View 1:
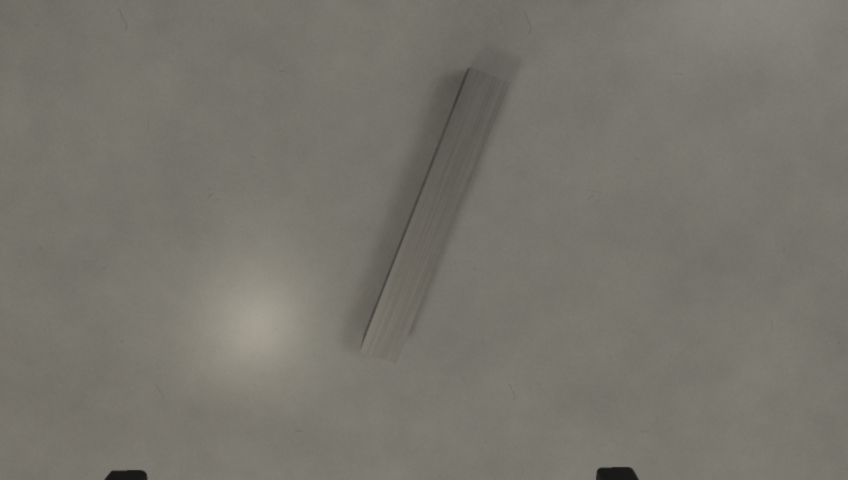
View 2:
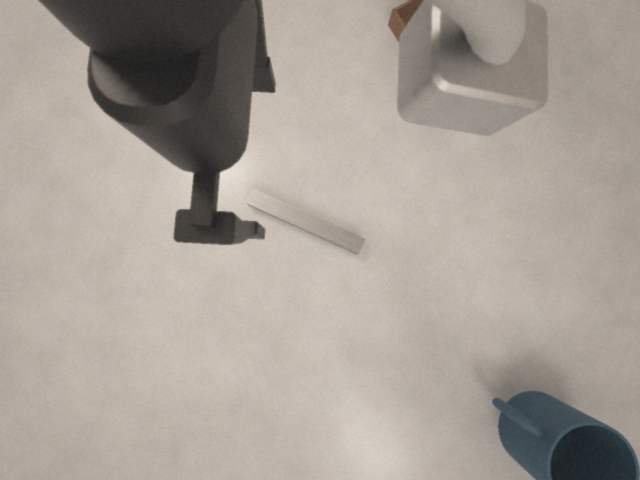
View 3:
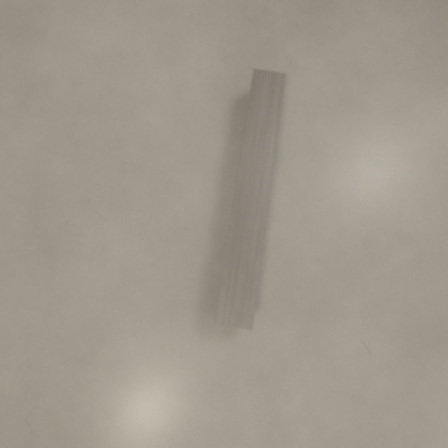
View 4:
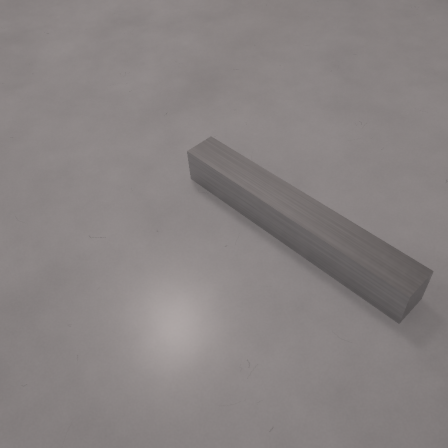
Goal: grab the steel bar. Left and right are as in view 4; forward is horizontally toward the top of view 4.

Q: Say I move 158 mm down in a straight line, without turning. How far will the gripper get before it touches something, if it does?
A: All the way
